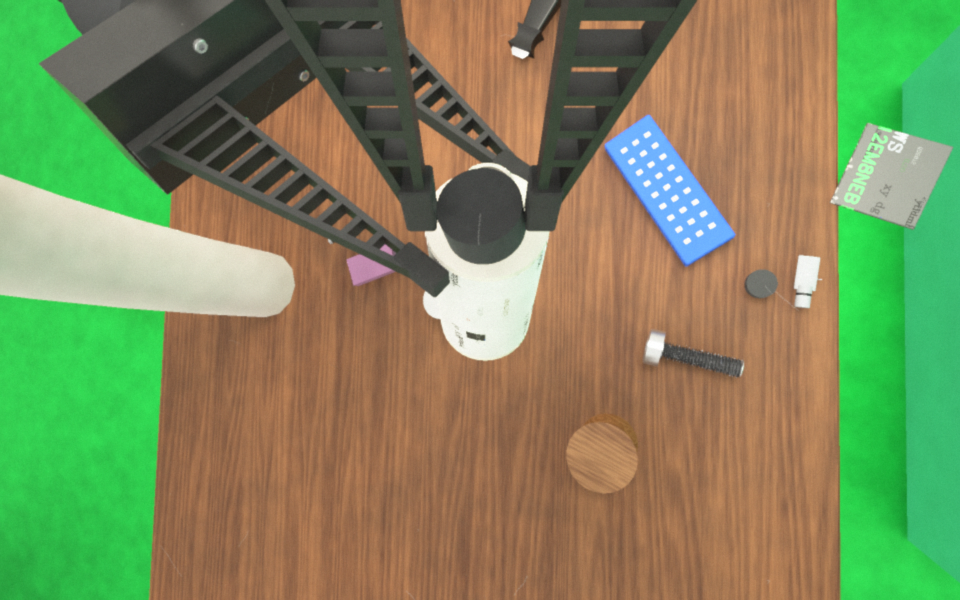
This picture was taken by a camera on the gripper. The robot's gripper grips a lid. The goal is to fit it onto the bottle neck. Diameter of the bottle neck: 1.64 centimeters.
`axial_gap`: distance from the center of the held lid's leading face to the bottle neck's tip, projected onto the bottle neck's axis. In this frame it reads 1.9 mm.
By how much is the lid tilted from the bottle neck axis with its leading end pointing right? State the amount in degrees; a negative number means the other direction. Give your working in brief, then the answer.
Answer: Leading end at [485, 228]
10 mm back along its center line: [480, 210]
If it were straight, that would be at [486, 208]
The difference has a component of 5.6 px left
At about 3.77 px/mm, that's 5.6 / 3.77 = 1.5 mm
Its tail end leans asin(1.5 / 10) = 9° that way, so its leading end points right
So: 9

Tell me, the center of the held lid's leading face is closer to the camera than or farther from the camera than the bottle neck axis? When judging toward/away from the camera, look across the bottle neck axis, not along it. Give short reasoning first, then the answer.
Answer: Leading end at [485, 228], bottle neck at [487, 185]
Gap along the axis ≈ 1.9 mm
Pushed straight on, it lands at [485, 231]
Its miss has a component of 46.5 px closer to the camera
Scale that way ≈ 2.94 px/mm
Offset = 46.5 / 2.94 = 15.8 mm
So: closer

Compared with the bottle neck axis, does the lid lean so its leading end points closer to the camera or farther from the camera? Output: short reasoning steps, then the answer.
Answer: Leading end at [485, 228]
10 mm back along its center line: [480, 210]
If it were straight, that would be at [486, 208]
The difference has a component of 1.5 px closer to the camera
At about 3.23 px/mm, that's 1.5 / 3.23 = 0.5 mm
Its tail end leans asin(0.5 / 10) = 3° that way, so its leading end points farther from the camera
So: farther

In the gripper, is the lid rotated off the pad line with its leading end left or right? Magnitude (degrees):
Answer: right, 9°

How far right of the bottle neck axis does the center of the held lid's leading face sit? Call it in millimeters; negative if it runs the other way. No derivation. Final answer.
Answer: -0.4

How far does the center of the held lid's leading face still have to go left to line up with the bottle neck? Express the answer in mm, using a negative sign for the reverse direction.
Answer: -0.4

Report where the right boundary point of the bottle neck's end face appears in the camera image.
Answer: [515, 185]

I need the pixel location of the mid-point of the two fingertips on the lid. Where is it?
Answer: [481, 217]

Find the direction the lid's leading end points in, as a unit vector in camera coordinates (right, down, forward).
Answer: [0.15, 0.35, 0.92]

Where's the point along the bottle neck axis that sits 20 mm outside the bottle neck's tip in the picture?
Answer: [488, 140]

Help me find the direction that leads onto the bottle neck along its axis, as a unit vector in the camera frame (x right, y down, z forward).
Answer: [0.00, 0.39, 0.92]

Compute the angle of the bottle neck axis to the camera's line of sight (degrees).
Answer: 35°

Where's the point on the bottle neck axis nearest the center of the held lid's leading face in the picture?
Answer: [487, 181]

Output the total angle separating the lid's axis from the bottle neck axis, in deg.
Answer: 9°
